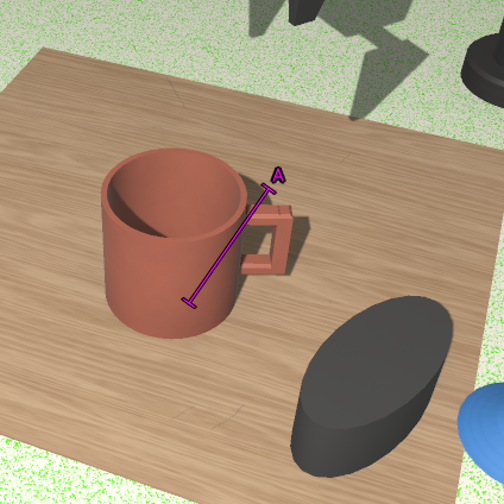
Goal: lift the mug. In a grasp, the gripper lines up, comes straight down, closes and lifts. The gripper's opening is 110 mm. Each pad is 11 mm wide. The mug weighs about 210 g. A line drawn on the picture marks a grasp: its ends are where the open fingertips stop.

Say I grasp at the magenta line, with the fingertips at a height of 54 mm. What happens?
It's held firmly, and lifts cleanly.
